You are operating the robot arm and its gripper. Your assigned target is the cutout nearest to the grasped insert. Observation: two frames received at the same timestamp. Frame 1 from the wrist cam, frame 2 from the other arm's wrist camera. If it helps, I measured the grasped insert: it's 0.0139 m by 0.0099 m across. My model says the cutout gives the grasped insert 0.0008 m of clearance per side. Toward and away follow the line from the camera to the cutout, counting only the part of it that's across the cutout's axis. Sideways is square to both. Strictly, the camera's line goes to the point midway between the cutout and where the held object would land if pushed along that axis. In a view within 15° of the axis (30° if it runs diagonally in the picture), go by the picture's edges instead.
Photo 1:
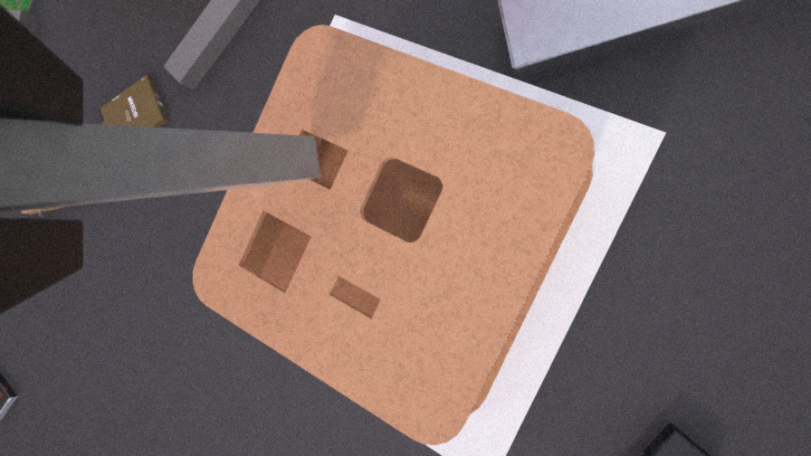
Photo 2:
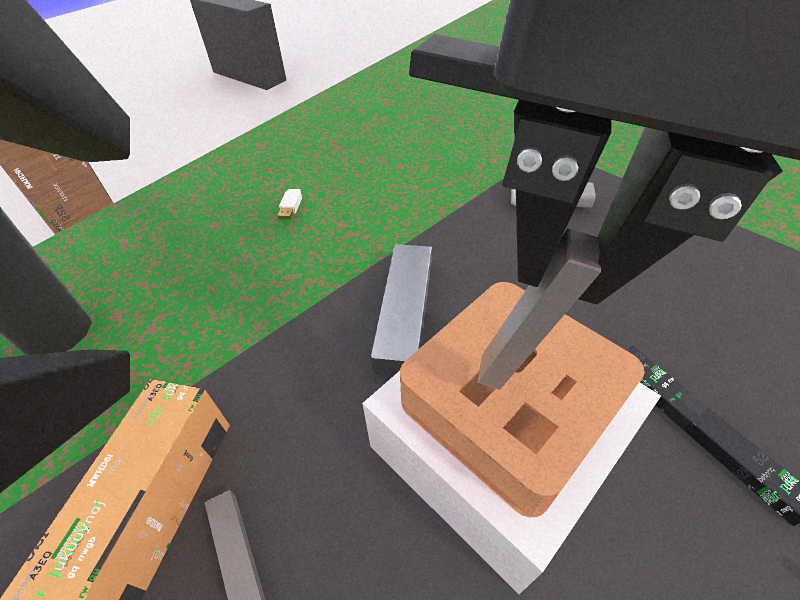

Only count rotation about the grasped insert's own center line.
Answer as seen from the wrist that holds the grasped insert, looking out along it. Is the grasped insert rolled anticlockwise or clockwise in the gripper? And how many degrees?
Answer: Anticlockwise, 6 degrees
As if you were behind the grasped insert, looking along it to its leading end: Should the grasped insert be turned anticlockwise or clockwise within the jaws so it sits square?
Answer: Clockwise
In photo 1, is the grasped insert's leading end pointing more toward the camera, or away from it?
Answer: Away
